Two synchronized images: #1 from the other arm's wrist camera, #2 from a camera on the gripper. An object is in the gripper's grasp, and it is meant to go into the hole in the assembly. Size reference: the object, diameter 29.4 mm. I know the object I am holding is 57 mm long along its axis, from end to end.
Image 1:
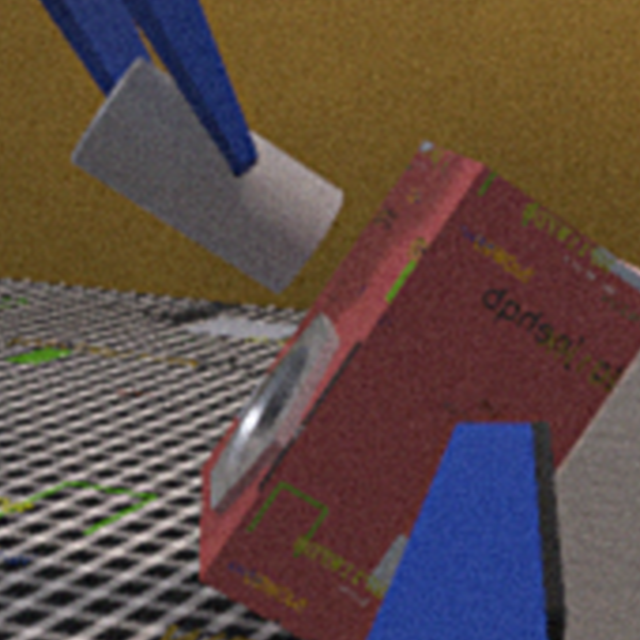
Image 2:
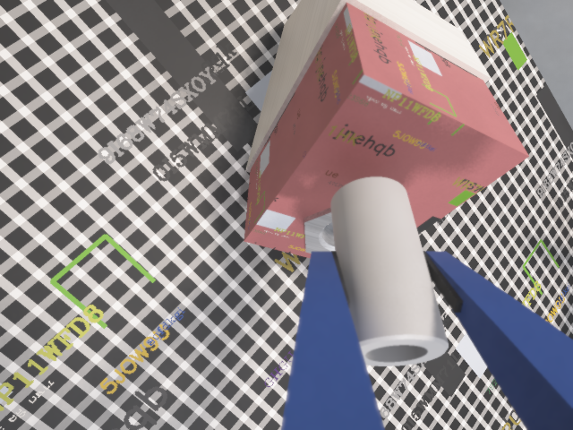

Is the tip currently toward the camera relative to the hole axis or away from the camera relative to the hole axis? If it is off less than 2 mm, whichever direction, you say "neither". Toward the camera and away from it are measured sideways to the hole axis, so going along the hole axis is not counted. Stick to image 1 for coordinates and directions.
away
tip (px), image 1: (309, 242)
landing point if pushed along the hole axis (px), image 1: (346, 267)
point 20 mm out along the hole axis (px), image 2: (357, 272)
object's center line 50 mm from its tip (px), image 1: (131, 125)
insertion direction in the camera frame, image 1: [0.80, 0.54, 0.27]
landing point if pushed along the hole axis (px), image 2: (364, 181)
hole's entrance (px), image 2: (352, 236)
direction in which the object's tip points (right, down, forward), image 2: [0.00, -0.80, 0.60]
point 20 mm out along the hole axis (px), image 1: (194, 362)

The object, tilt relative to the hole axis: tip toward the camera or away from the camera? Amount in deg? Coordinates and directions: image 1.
0 deg
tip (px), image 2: (368, 202)
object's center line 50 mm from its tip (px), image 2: (391, 330)
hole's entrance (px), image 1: (267, 407)

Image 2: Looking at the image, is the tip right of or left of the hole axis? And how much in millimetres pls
right, 9.2 mm

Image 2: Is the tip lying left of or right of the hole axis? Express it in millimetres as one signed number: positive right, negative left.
9.2

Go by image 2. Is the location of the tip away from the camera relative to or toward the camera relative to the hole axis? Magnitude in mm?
toward, 39.6 mm

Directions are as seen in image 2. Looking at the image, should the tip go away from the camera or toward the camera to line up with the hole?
away

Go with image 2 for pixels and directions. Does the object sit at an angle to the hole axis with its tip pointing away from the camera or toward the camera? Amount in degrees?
0 deg

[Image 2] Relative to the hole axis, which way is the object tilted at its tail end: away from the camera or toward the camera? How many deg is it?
0 deg
